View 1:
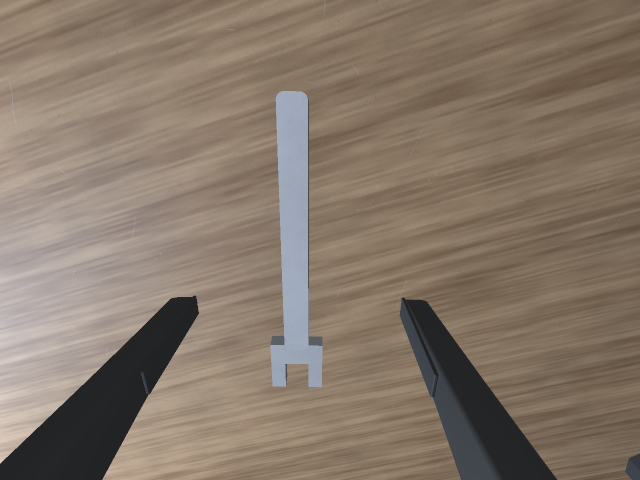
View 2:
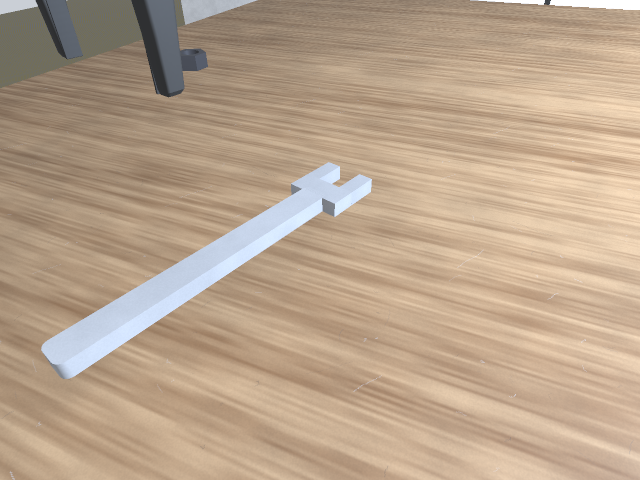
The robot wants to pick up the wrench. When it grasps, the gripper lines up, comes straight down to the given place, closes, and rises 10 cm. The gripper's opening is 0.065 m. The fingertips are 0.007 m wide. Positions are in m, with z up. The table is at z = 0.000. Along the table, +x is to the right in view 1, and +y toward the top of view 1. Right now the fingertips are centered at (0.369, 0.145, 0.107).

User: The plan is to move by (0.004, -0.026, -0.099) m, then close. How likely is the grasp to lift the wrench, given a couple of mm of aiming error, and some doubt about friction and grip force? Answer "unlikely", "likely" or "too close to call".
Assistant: too close to call
